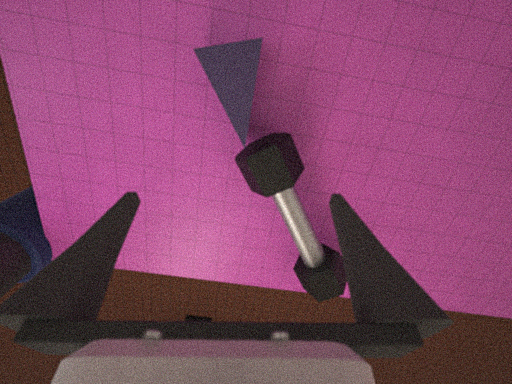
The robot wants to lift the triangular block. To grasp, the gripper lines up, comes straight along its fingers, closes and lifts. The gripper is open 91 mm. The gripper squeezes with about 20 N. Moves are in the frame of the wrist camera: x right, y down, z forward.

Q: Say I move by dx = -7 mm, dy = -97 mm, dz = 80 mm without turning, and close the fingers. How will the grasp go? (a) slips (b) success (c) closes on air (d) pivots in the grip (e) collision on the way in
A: b
